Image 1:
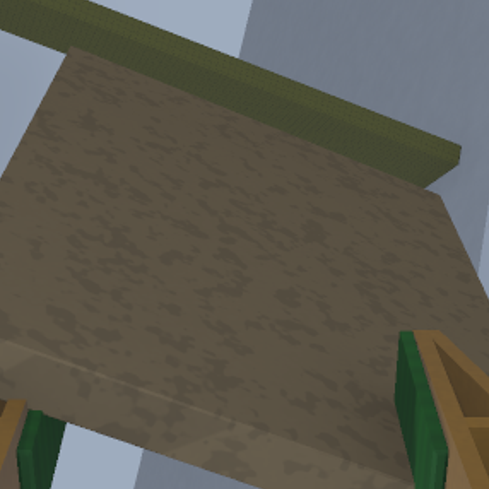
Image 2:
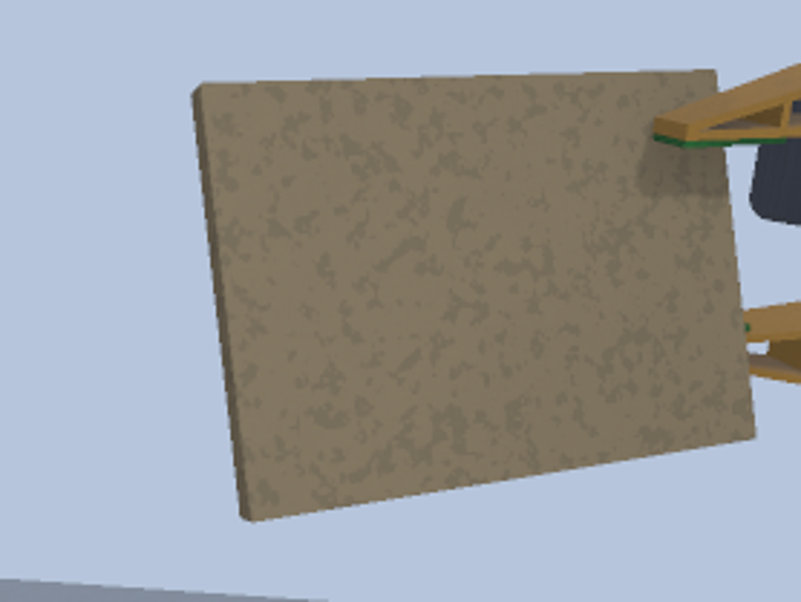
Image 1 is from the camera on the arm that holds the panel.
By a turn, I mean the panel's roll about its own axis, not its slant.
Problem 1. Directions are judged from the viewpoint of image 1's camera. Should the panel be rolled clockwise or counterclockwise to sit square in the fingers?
Counterclockwise

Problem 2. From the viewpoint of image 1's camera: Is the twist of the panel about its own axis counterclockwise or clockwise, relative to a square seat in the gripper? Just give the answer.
Clockwise

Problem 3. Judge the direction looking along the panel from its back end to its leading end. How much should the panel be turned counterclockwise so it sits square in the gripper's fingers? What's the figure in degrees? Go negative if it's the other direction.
23
